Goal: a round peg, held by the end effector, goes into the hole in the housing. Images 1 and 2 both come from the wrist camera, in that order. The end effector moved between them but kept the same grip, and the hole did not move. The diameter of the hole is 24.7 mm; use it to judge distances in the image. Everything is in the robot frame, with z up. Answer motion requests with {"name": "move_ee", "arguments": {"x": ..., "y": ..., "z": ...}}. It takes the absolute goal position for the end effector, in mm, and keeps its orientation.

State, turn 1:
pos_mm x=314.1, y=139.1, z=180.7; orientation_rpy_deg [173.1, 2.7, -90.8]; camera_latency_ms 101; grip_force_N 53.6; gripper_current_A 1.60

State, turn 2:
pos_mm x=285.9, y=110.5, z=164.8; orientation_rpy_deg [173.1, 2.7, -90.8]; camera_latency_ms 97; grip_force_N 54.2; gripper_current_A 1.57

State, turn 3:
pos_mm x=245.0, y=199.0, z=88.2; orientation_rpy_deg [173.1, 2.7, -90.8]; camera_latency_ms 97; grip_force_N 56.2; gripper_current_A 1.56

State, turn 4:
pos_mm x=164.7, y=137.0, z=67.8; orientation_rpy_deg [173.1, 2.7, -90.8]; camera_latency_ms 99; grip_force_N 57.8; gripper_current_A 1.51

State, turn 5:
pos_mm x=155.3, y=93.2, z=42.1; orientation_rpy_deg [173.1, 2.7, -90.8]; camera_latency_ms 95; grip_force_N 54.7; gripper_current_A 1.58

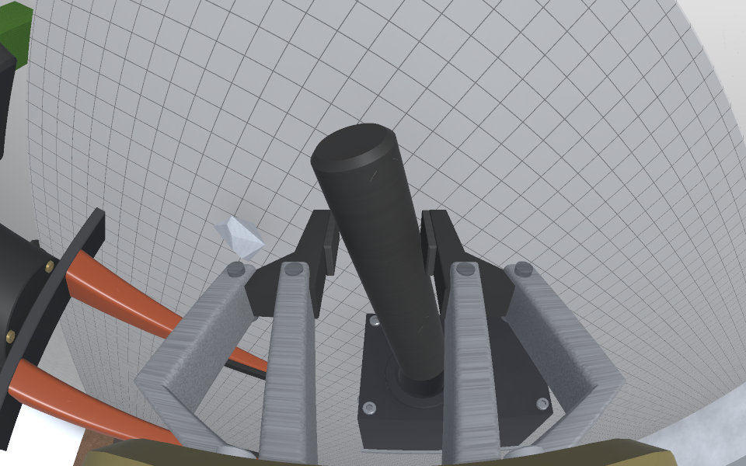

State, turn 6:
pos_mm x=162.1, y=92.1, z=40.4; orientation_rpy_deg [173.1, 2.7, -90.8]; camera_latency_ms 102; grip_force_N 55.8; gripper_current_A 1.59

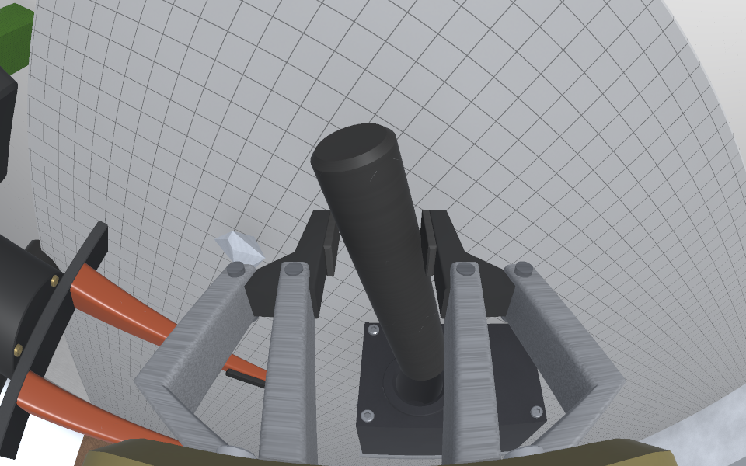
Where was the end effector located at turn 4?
x=164.7, y=137.0, z=67.8
